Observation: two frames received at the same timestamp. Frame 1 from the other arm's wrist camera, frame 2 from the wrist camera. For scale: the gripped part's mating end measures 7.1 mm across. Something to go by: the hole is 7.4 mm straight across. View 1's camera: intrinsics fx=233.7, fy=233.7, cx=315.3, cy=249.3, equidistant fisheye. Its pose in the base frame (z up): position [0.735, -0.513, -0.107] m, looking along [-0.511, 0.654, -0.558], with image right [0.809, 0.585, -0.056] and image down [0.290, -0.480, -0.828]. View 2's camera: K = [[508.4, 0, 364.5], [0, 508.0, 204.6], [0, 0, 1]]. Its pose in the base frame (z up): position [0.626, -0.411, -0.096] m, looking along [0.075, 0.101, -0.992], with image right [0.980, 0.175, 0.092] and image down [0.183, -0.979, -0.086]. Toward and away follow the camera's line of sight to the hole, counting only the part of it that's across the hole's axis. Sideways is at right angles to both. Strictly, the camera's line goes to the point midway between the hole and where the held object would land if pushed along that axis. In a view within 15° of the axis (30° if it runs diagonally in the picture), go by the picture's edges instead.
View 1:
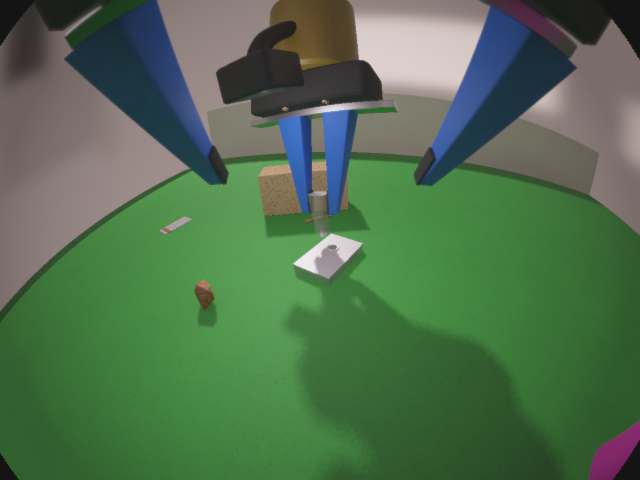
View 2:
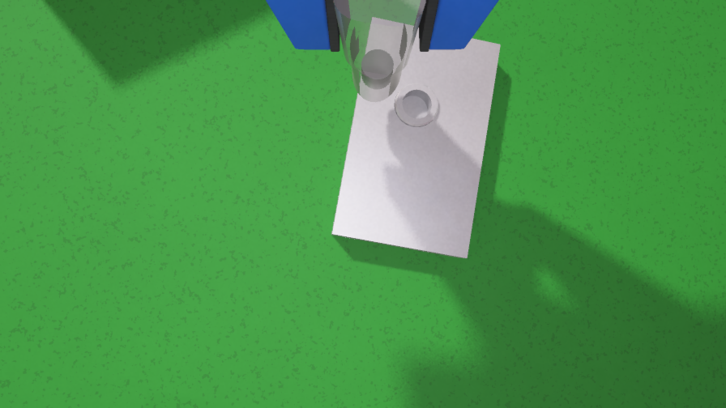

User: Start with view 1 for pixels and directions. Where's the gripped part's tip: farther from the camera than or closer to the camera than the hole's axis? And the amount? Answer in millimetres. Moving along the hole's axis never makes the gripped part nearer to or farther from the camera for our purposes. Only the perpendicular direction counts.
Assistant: Farther, 7.7 mm
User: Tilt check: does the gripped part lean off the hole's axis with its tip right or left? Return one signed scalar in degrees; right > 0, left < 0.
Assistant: 2.6
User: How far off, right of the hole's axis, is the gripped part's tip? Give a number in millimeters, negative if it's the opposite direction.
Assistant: -8.5
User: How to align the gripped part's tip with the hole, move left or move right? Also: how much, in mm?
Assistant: Right, 8.5 mm
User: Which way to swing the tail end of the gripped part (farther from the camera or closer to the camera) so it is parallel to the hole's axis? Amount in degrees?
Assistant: Closer, 7.0°
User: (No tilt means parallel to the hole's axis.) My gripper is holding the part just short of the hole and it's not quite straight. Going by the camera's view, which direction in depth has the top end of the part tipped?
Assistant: Away from the camera
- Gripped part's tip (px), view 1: (322, 235)
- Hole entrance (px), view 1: (332, 246)
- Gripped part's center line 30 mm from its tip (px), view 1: (319, 202)
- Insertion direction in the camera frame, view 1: [0.06, 0.83, 0.56]
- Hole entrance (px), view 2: (417, 104)
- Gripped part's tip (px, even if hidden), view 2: (376, 79)
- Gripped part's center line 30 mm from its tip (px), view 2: (380, 8)
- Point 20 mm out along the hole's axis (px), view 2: (435, 77)
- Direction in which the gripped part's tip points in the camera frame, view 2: [0.00, 0.18, 0.98]
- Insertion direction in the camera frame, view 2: [-0.09, 0.09, 0.99]
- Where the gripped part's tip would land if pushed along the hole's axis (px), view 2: (373, 89)
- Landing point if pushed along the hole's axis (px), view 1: (323, 242)
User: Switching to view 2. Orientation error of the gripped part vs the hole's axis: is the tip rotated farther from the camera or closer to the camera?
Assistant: Closer
